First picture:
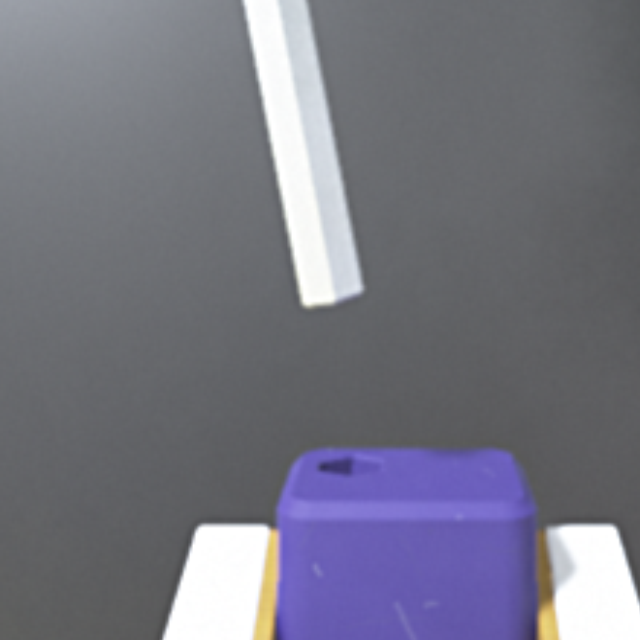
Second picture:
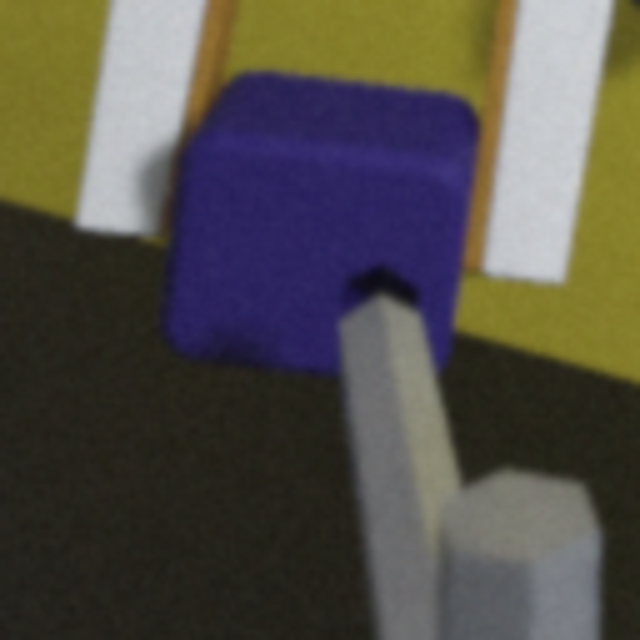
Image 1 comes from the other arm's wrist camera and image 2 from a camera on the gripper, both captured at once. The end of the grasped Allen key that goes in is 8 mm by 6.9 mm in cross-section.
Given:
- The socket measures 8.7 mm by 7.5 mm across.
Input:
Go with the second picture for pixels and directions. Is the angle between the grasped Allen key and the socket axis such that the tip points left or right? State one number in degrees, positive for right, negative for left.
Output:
-11
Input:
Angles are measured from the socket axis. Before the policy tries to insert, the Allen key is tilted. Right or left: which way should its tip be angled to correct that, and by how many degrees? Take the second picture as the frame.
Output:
Right, 11 degrees
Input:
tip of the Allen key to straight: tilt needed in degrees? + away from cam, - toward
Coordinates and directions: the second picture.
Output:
-3°
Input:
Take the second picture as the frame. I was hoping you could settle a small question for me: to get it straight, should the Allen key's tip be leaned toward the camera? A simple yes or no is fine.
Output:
Yes
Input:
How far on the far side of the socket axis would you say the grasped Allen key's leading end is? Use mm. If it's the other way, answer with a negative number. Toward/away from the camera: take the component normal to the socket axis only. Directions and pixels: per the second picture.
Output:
-7.5
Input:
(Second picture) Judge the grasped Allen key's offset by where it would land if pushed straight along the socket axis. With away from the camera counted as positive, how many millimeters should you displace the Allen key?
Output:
7.5 mm
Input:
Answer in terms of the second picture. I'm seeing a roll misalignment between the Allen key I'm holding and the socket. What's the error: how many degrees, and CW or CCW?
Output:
6° CCW
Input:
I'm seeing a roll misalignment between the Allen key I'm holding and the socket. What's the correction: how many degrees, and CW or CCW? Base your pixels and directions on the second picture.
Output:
6° CW
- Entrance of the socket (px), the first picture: (351, 464)
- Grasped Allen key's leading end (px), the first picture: (333, 299)
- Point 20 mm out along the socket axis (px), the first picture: (351, 297)
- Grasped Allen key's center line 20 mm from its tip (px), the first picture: (300, 131)
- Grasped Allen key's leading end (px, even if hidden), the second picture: (378, 337)
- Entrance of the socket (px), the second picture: (377, 308)
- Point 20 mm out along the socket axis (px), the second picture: (349, 410)
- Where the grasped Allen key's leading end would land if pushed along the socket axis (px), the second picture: (404, 238)
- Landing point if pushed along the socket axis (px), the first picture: (332, 483)
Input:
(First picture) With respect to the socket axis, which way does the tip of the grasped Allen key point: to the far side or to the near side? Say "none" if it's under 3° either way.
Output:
none
